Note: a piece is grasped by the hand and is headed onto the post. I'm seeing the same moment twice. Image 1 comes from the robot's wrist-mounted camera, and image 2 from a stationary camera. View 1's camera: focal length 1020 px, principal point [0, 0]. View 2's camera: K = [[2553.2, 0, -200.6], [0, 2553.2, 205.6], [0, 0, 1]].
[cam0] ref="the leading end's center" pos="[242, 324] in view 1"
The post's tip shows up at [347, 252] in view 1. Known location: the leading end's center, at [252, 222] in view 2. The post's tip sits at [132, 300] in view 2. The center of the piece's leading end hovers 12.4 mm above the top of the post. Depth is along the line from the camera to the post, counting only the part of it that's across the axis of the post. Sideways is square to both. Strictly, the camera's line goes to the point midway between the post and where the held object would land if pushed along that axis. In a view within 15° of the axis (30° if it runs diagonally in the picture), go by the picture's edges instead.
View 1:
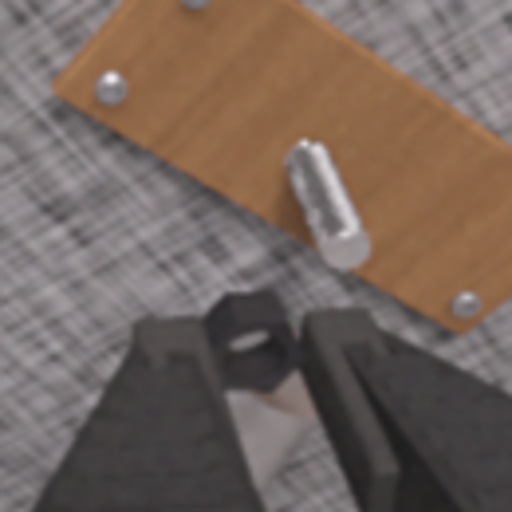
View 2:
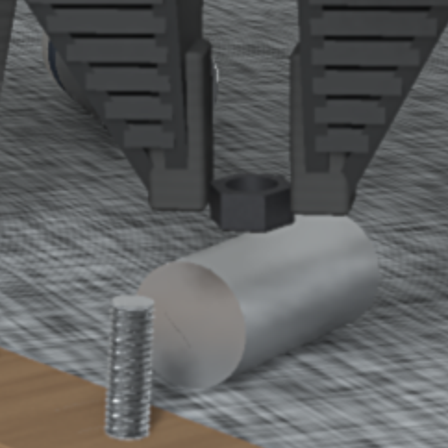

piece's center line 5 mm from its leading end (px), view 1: [255, 357]
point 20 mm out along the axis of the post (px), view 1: [404, 385]
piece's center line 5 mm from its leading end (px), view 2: [251, 184]
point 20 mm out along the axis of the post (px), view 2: [139, 153]
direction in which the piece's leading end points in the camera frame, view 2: [0.06, 0.96, 0.29]
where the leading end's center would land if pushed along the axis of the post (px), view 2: [246, 314]
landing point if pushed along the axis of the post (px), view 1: [221, 246]
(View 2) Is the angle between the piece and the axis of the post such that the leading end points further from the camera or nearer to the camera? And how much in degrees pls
further, 3°
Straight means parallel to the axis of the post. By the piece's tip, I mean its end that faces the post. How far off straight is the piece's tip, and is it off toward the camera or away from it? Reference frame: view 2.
3°, away from the camera
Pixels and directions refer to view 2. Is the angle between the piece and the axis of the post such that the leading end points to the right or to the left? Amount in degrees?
right, 4°
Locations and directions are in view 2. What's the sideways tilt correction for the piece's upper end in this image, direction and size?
Right, 4°
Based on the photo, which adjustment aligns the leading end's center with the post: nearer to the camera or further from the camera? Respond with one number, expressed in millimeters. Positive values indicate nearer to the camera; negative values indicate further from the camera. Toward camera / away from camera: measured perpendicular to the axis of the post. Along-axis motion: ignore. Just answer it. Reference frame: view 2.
-3
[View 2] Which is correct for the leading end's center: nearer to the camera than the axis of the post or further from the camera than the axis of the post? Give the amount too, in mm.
nearer, 3 mm
